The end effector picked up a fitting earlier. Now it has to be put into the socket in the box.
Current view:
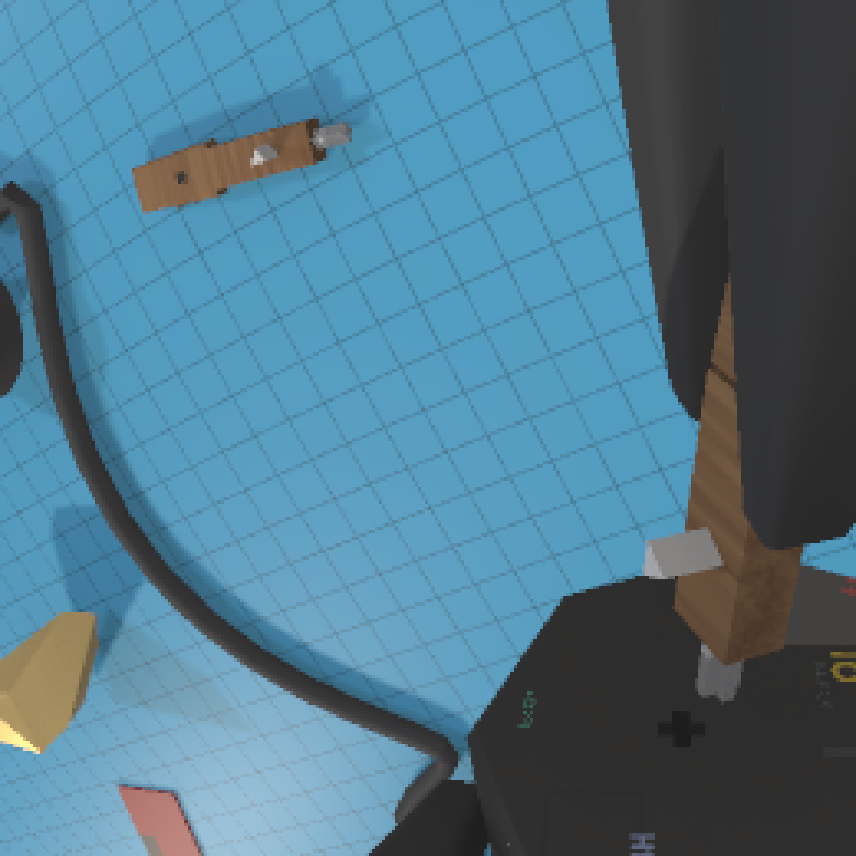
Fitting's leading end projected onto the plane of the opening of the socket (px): (715,726)
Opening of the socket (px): (681,729)
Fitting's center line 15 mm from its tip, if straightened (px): (725,553)

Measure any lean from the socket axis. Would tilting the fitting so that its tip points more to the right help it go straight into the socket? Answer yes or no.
yes

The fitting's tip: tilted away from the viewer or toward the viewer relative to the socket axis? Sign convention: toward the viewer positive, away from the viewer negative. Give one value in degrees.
+6

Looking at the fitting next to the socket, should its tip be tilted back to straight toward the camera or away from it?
Its tip should be tilted back away from the camera.
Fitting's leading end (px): (717,688)
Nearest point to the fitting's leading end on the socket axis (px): (682,690)

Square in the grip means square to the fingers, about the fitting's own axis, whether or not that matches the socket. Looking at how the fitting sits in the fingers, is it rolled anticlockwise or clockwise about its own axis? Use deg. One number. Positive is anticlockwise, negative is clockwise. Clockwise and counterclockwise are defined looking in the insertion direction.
+10

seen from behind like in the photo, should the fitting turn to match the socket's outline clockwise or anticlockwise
clockwise
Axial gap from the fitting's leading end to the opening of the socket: 0.51 cm

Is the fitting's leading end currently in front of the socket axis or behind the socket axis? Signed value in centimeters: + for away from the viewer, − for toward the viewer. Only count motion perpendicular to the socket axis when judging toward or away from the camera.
+0.05
